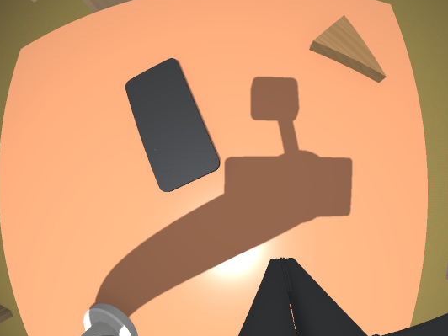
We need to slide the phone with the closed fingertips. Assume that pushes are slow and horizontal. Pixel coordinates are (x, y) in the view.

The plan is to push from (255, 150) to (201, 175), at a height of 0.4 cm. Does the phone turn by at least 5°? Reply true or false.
true
